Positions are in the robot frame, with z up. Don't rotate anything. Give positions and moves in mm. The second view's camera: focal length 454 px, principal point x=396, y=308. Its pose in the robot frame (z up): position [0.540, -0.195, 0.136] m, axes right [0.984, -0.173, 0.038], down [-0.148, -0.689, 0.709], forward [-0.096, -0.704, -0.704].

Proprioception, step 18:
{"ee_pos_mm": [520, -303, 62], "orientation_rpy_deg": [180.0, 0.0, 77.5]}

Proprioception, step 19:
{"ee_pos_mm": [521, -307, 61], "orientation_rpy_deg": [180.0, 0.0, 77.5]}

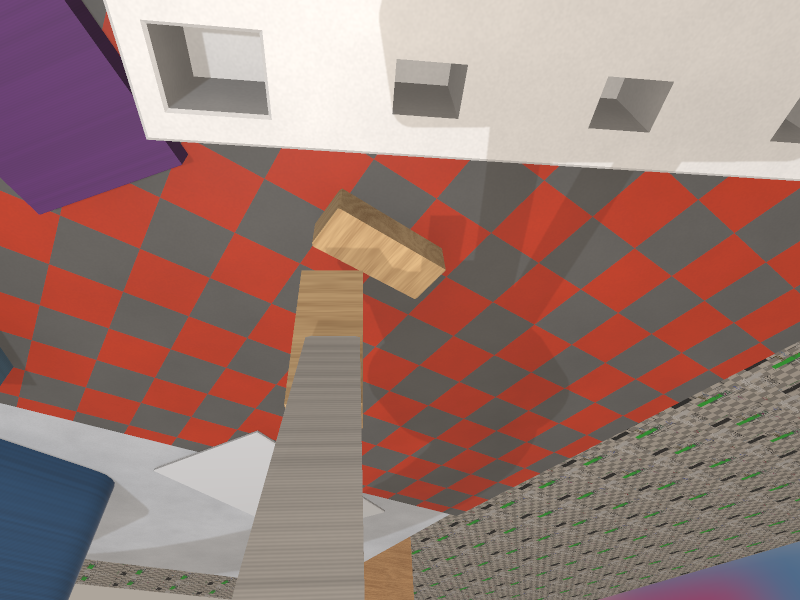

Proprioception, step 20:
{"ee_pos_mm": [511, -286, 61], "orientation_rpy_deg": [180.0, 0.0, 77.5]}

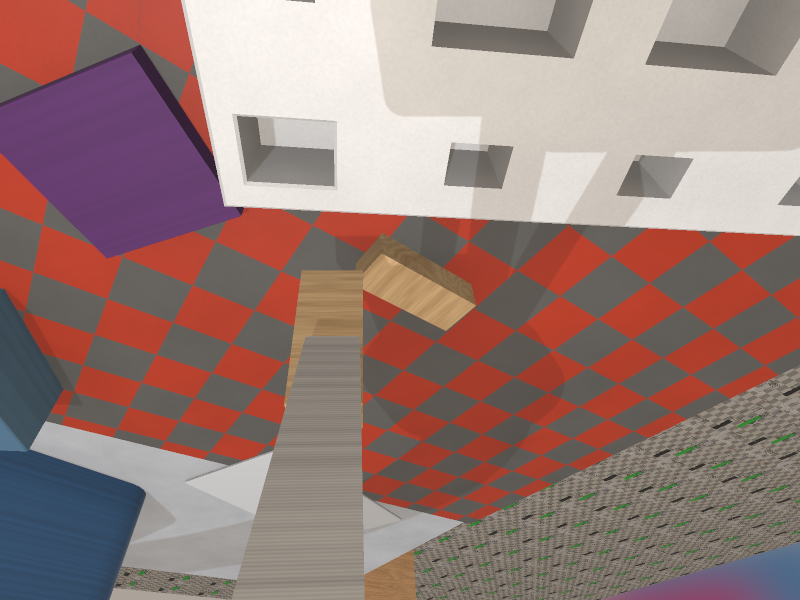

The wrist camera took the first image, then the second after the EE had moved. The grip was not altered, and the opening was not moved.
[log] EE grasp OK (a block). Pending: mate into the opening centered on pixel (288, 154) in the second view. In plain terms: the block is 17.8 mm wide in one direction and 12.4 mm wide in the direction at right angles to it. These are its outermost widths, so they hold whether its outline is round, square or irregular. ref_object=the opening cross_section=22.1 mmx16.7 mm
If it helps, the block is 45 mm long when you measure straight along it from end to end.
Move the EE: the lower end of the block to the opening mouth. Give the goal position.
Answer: [511, -245, 59]
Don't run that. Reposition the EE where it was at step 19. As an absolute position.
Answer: [521, -307, 61]
